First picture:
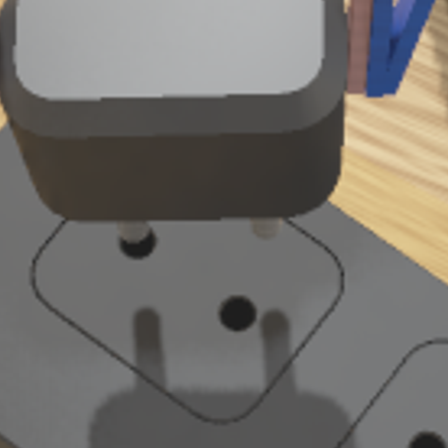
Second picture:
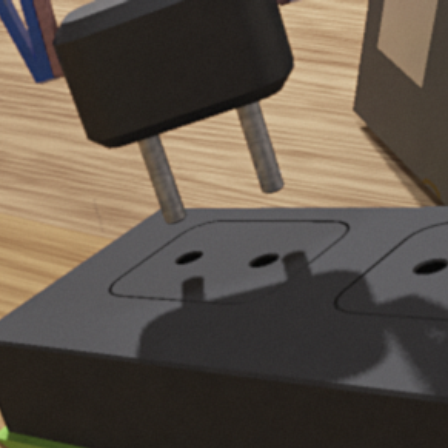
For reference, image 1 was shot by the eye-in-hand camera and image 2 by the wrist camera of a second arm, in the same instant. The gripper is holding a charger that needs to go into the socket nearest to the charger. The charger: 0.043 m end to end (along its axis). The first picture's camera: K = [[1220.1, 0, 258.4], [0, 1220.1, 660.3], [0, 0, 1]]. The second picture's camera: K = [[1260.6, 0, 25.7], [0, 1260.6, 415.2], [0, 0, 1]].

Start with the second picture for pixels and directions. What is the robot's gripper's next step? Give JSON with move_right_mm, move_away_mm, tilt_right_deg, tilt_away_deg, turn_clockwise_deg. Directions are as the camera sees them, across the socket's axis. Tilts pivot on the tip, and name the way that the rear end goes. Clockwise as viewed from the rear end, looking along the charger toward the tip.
{"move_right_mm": -2.8, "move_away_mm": -2.6, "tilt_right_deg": 1, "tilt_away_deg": -2, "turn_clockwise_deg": 37}
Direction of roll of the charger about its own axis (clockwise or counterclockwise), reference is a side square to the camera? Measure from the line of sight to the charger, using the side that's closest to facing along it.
clockwise
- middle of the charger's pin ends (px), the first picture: (200, 228)
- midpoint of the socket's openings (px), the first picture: (187, 277)
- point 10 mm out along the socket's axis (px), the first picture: (182, 246)
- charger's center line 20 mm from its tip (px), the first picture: (187, 148)
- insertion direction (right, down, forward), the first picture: [0.01, 0.13, 0.99]
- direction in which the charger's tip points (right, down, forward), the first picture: [0.03, 0.16, 0.99]
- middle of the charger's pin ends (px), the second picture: (224, 205)
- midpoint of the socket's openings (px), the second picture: (225, 259)
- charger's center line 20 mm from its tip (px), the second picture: (191, 105)
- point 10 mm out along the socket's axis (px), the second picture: (210, 211)
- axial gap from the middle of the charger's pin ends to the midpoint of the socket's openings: 9.3 mm
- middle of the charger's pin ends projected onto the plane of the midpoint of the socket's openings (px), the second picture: (238, 249)
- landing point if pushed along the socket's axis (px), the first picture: (203, 258)
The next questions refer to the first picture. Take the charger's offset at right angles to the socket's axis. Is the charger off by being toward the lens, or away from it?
Away from the lens, 2.6 mm.
